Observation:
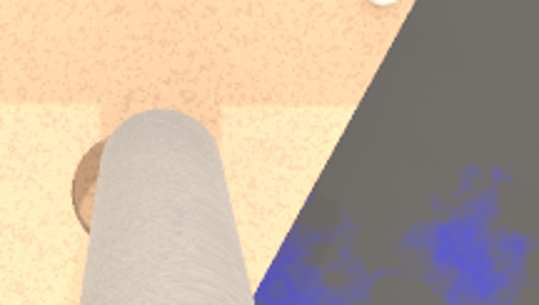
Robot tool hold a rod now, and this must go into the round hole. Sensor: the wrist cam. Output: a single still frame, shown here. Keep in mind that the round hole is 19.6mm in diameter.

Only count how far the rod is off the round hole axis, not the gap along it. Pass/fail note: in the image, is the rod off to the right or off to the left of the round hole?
Off to the right

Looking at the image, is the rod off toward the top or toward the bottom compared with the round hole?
It's off toward the top of the image.

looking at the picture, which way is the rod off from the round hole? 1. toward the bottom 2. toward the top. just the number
2

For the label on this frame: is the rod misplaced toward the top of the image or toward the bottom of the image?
Top
